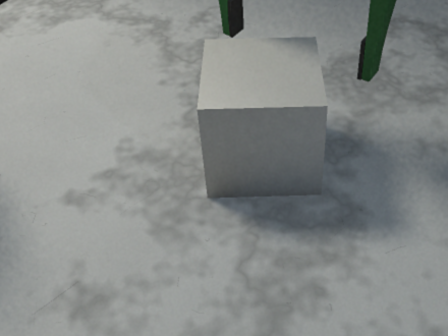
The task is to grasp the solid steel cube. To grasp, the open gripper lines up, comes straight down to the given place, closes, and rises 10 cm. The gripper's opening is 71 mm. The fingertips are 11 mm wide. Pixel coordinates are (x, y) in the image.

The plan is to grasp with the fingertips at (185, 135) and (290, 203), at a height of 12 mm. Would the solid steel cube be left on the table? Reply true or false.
true
